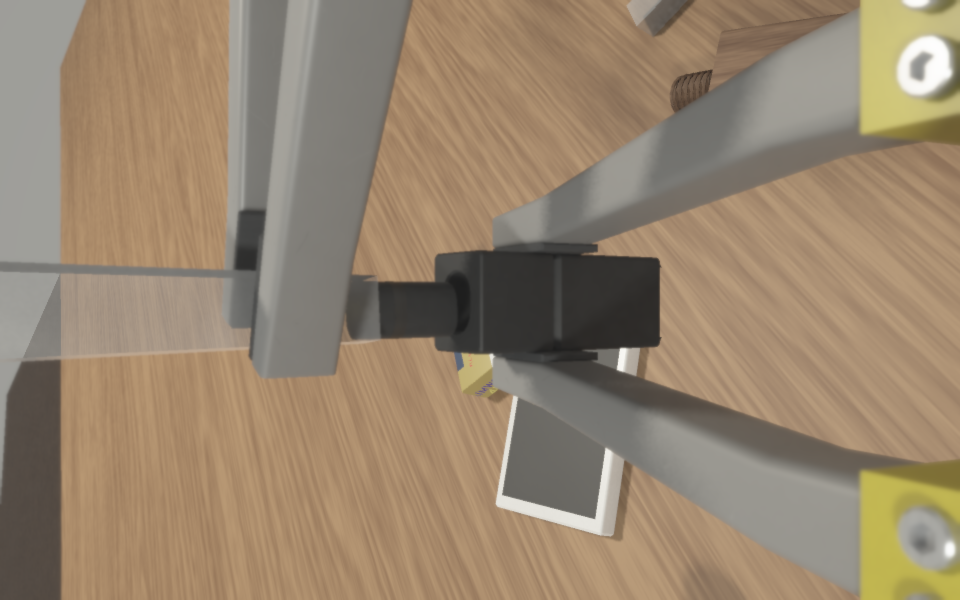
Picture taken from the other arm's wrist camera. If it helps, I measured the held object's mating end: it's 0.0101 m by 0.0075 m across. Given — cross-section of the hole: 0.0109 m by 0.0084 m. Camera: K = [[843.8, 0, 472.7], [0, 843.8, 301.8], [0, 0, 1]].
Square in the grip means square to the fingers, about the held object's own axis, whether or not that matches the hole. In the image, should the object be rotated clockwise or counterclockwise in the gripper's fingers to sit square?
clockwise
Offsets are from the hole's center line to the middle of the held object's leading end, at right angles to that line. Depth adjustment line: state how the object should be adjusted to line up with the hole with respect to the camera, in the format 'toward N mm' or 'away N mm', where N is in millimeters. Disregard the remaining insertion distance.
toward 1 mm
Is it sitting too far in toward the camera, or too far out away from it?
Too far out away from it
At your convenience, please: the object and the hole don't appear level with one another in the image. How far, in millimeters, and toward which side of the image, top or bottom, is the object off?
Toward the bottom, 1 mm
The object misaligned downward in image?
Yes
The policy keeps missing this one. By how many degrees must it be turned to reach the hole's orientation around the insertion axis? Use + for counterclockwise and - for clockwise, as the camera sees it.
-6°
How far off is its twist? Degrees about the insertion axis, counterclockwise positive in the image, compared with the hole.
+6
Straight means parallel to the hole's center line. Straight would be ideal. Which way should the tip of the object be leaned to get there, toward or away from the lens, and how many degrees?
Away from the lens, 5°
